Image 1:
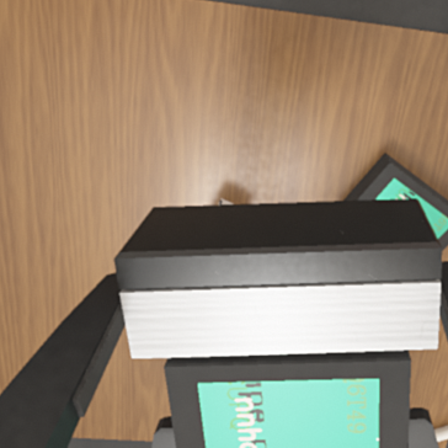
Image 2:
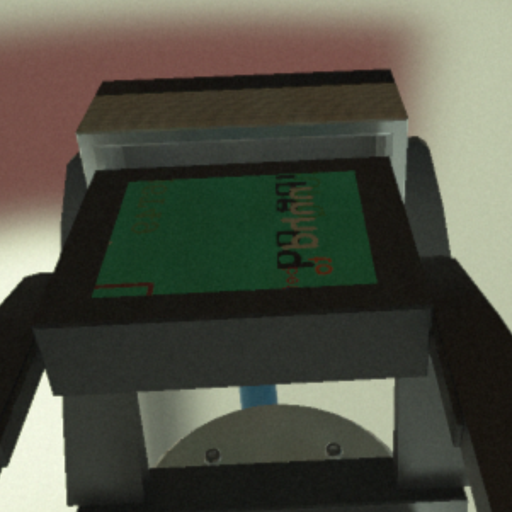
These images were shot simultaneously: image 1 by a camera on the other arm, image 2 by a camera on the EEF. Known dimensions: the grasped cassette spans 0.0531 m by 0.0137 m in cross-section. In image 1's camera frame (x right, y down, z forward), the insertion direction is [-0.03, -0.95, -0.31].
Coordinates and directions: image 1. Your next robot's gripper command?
It's lined up and straight, so slide it straight in.
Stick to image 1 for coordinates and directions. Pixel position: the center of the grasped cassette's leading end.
(289, 340)
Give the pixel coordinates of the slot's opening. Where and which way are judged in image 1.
(287, 319)
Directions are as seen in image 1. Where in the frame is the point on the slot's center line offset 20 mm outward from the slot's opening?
(292, 391)
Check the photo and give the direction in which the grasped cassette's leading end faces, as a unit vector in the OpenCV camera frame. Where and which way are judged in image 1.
[-0.03, -0.95, -0.31]
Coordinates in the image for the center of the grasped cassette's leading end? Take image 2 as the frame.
(245, 193)
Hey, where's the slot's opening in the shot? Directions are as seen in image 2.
(246, 177)
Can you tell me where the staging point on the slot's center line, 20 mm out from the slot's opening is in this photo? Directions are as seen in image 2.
(242, 241)
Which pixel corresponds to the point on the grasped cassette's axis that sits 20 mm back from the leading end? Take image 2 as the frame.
(241, 262)
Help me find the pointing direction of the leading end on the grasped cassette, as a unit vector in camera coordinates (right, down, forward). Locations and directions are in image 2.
[-0.04, -0.49, 0.87]
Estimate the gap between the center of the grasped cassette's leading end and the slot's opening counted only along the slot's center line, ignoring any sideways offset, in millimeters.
5.5
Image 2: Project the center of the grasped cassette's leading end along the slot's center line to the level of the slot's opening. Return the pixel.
(246, 177)
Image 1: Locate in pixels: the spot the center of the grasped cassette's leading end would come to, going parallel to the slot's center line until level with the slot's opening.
(287, 320)
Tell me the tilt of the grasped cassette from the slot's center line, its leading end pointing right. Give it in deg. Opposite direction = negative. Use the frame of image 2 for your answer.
0
